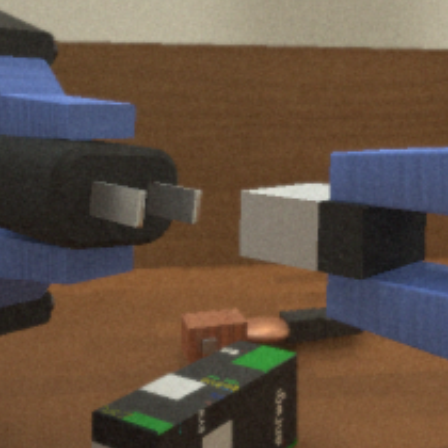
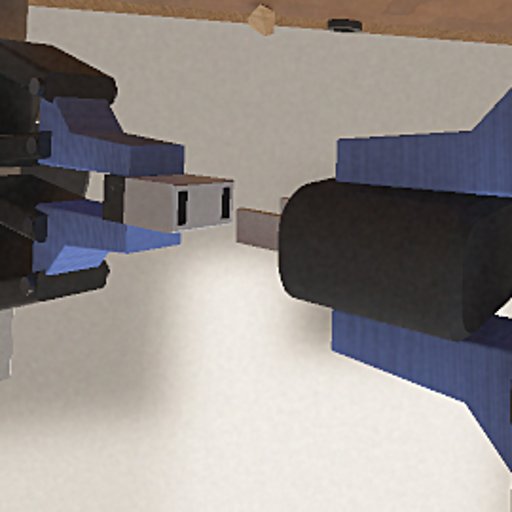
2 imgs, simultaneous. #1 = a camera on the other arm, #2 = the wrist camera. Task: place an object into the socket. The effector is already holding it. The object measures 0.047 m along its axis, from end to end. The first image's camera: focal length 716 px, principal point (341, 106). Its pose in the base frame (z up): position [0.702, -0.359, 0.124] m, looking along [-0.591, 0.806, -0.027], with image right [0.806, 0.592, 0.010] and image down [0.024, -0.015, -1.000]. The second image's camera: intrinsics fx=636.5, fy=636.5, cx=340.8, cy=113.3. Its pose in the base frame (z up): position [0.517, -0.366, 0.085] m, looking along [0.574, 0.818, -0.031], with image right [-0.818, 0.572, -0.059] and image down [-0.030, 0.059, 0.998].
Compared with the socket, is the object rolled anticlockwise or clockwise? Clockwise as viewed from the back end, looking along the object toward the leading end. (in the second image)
anticlockwise
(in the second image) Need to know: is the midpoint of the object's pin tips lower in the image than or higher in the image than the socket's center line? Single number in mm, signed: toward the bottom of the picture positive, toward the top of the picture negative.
0.8
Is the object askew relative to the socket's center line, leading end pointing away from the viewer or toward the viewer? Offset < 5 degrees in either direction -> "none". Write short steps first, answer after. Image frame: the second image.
Leading end at (260, 218)
30 mm back along its center line: (396, 244)
If it were straight, that would be at (393, 240)
The difference has a component of 3.5 px away from the viewer
At about 2.93 px/mm, that's 3.5 / 2.93 = 1.2 mm
Its back end leans asin(1.2 / 30) = 2° that way, so its leading end points toward the viewer
Answer: none
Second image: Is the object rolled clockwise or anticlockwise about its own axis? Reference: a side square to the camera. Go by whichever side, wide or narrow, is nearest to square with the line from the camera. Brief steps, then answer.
Across its leading end, its midline runs from (259, 234) to (260, 202)
Square to the camera, that would run from (256, 234) to (263, 202)
So it's rolled about 17° anticlockwise
Answer: anticlockwise
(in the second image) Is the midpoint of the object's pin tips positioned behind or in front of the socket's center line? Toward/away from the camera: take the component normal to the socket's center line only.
in front
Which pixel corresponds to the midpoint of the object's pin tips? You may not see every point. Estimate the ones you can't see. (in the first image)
(171, 208)
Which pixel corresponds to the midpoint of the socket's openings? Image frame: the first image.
(276, 216)
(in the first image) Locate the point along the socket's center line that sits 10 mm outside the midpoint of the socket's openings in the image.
(234, 210)
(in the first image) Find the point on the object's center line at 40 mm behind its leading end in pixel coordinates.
(53, 182)
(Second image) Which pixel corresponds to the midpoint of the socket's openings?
(204, 205)
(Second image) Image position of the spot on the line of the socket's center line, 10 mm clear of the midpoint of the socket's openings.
(238, 210)
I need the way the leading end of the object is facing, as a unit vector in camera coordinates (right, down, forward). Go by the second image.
[-0.84, -0.06, 0.55]
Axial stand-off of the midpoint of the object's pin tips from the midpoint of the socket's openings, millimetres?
20.8 mm
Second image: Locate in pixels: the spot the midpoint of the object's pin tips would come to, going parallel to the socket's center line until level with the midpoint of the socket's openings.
(187, 206)
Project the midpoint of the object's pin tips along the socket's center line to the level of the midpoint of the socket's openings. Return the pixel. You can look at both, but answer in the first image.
(255, 222)
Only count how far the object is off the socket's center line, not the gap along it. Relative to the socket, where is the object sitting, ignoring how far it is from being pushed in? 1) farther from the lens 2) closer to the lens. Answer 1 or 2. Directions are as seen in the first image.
2
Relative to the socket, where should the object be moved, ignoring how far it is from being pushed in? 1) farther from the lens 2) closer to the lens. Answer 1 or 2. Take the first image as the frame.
1
